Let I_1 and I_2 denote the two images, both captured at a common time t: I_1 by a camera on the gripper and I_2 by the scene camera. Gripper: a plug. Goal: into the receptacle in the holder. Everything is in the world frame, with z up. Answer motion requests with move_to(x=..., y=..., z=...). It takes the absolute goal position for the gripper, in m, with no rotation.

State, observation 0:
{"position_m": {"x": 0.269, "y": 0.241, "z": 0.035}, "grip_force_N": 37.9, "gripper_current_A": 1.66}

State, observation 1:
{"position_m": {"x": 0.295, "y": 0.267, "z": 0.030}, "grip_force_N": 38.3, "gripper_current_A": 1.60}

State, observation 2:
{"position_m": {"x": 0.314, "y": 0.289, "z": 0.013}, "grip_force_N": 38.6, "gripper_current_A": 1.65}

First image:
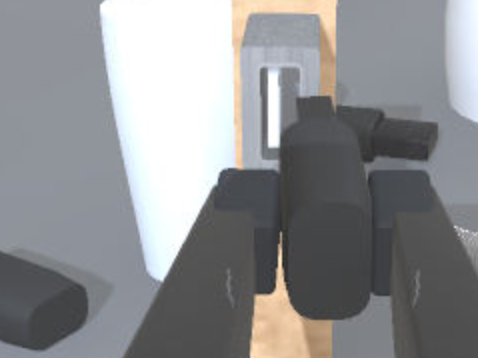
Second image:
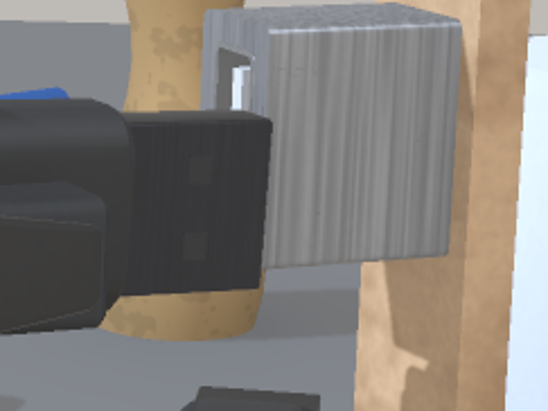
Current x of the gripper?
0.314

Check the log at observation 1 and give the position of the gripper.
{"x": 0.295, "y": 0.267, "z": 0.030}
